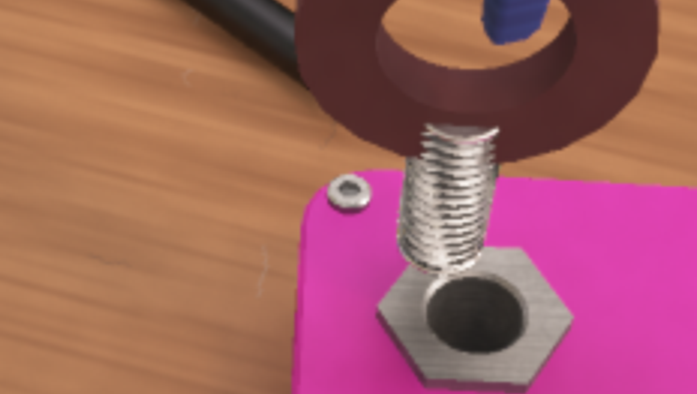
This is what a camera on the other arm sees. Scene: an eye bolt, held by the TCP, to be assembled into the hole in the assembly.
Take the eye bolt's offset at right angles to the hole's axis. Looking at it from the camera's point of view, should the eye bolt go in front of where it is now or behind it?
front
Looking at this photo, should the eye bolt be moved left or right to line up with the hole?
It should be moved right.
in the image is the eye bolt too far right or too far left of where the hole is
too far left
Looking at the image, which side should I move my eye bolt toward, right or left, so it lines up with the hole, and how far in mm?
Right, 5.3 mm
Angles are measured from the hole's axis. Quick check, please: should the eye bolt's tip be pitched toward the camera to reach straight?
Yes
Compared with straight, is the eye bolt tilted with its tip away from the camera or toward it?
It's tilted with its tip away from the camera.
